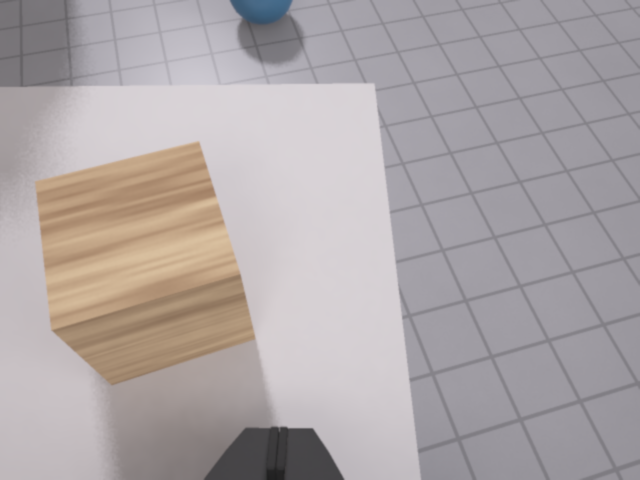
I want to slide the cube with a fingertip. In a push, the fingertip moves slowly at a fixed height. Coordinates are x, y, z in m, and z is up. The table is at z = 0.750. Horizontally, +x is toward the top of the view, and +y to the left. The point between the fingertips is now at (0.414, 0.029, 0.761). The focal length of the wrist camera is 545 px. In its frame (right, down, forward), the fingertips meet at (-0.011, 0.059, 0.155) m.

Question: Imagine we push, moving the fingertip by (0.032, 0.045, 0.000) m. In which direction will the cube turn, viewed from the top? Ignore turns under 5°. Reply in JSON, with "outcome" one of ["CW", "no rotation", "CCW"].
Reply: {"outcome": "CW"}

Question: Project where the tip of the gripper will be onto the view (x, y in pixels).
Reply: (138, 339)

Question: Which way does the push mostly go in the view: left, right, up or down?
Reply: left

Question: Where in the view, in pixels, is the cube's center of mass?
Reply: (154, 266)
